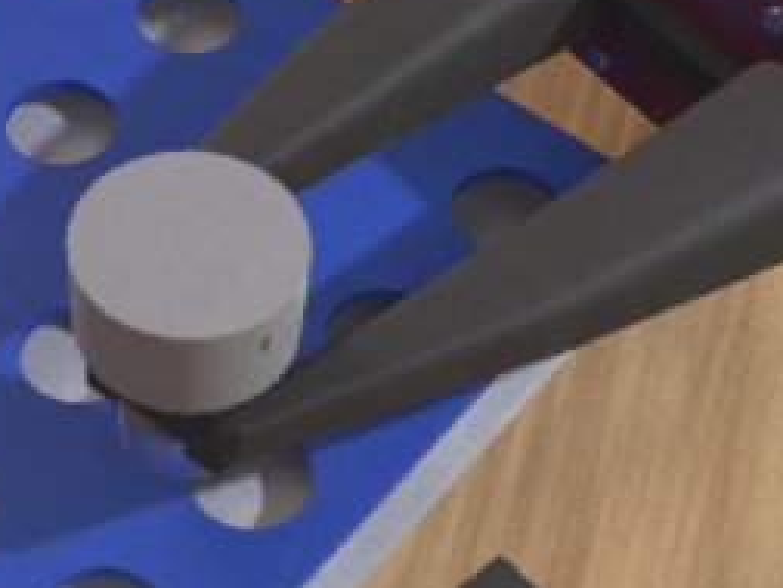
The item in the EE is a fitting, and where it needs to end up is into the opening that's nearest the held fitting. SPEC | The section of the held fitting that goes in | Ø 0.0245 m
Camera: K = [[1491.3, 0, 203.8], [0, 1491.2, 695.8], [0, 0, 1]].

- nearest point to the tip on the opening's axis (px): (254, 437)
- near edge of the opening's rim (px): (248, 528)
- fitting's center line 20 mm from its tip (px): (185, 358)
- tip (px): (183, 426)
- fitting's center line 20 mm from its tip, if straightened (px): (184, 360)

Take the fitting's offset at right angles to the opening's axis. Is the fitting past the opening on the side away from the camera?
Yes

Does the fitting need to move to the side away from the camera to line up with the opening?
No
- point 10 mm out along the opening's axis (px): (253, 444)

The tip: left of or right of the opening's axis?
left

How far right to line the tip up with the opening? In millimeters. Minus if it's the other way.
13.2
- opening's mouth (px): (250, 473)
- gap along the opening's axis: 12.2 mm
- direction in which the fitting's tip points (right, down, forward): [-0.03, 0.43, 0.90]

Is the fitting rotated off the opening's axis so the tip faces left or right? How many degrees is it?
1 deg left
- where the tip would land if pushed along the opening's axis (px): (183, 463)
